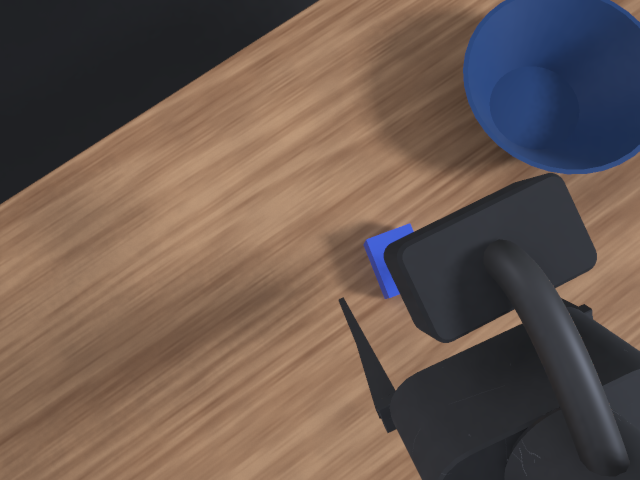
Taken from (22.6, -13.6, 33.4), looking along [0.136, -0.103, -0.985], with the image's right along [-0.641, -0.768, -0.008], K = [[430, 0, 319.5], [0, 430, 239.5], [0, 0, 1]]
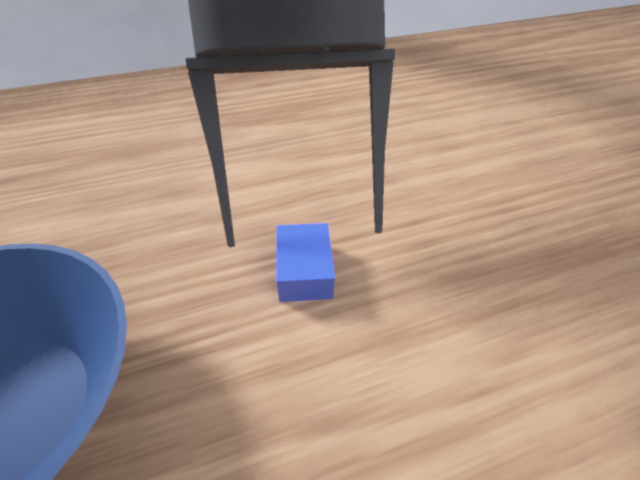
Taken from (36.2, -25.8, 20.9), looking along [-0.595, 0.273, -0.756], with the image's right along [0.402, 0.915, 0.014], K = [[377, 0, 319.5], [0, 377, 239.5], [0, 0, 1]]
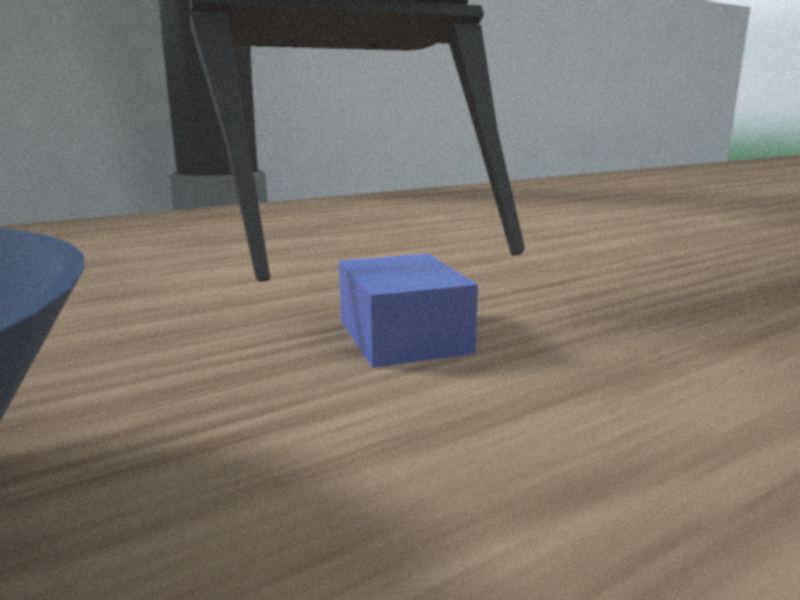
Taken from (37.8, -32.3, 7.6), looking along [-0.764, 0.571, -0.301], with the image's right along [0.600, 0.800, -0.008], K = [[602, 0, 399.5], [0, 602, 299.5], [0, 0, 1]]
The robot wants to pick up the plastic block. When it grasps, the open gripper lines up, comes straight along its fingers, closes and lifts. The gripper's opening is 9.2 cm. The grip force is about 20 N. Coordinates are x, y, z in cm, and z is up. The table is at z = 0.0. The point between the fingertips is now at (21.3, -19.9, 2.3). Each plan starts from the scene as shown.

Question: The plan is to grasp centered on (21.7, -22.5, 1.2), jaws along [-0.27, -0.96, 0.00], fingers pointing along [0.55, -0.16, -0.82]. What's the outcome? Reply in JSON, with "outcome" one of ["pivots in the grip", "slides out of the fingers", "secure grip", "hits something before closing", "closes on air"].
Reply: {"outcome": "secure grip"}

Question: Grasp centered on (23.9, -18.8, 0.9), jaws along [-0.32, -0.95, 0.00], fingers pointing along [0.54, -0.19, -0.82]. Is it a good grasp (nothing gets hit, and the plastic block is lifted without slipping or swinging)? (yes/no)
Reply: yes

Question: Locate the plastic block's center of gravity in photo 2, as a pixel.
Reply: (304, 261)

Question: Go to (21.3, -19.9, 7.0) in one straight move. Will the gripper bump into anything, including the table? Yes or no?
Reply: No

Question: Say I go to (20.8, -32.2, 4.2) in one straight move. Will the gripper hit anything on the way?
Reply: Yes

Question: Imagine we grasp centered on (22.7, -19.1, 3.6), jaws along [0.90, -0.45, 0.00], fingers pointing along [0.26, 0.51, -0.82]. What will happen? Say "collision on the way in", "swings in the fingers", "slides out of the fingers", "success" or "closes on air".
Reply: closes on air

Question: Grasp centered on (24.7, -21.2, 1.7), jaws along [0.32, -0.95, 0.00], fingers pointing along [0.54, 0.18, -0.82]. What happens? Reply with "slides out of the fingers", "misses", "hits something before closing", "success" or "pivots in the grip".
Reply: slides out of the fingers

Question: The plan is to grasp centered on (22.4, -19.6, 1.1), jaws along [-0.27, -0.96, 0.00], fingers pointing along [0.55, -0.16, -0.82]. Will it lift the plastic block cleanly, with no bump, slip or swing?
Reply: Yes

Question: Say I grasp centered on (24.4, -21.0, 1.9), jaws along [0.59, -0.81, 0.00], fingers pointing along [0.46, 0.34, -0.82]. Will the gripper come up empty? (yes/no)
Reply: yes

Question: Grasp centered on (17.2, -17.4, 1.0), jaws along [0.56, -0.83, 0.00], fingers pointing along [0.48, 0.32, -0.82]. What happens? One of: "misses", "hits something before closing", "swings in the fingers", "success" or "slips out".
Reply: hits something before closing

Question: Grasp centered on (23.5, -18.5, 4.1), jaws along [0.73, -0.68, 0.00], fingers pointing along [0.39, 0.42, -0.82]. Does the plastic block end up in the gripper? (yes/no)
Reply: no

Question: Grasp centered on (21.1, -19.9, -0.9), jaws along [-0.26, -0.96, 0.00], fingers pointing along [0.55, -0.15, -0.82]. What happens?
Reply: A finger hits the table on the way in.

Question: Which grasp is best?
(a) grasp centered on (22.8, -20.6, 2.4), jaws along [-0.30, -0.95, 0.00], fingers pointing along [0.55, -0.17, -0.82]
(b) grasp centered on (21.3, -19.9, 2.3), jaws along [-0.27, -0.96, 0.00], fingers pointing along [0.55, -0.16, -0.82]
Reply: (b)

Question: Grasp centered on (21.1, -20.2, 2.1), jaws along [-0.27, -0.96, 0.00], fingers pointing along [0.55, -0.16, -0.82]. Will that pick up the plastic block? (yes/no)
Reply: yes

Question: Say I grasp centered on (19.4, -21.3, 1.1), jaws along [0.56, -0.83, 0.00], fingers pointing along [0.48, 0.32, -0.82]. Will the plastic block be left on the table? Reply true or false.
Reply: true
